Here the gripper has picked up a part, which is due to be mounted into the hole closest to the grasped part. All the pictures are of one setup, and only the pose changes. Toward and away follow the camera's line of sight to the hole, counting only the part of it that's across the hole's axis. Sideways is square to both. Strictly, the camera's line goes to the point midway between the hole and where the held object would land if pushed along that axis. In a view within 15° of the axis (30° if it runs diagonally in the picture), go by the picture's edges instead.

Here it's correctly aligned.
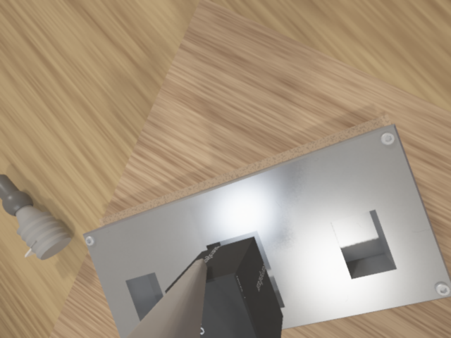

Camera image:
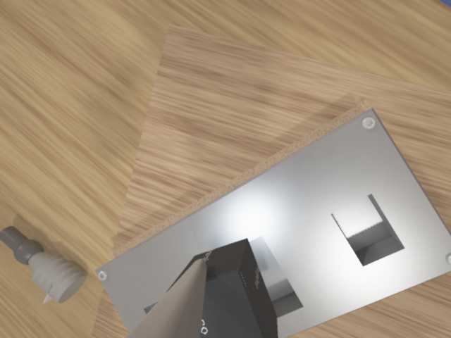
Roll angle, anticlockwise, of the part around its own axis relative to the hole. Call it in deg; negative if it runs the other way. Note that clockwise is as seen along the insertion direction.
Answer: -10

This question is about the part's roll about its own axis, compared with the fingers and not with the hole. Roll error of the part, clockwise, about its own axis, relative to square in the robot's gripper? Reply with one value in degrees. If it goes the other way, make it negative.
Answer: -1

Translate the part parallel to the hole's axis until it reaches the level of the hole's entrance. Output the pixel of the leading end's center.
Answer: (239, 276)

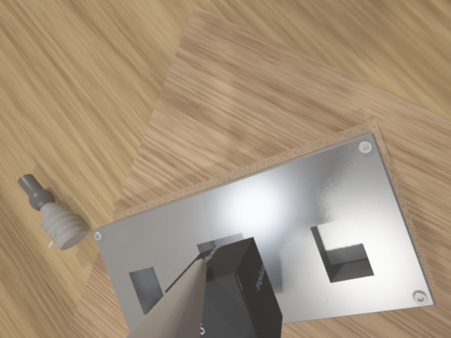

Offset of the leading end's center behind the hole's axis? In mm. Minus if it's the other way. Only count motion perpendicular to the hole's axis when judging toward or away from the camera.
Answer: -9

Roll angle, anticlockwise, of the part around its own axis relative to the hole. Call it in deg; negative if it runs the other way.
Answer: 0

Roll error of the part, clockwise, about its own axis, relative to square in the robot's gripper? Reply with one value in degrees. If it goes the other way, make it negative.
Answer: 0

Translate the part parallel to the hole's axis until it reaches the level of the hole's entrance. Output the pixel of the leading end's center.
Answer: (248, 270)

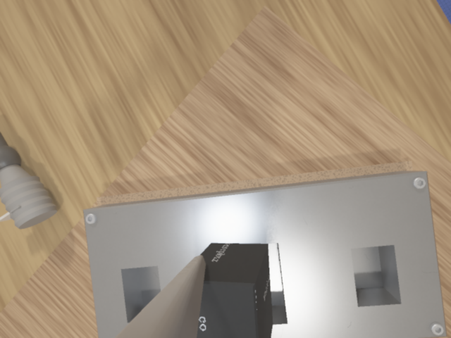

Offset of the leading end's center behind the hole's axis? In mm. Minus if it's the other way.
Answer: -3

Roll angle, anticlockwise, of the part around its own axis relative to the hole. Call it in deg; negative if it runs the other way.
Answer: -4

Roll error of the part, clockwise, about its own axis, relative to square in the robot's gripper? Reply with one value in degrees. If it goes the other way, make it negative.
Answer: +17

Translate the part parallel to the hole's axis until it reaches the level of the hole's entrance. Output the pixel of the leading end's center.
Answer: (242, 278)

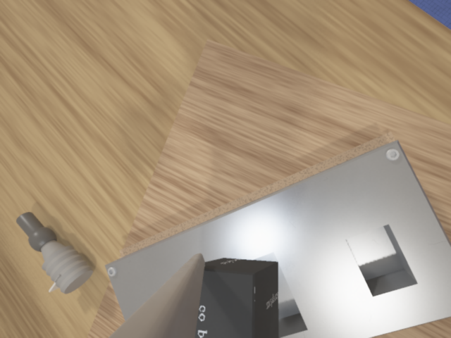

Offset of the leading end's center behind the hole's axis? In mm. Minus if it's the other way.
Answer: 0

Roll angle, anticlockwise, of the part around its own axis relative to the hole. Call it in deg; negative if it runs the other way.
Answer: -22

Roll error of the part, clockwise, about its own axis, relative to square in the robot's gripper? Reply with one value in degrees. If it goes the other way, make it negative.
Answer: +17

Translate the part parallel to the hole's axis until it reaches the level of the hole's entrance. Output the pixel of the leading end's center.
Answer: (254, 293)
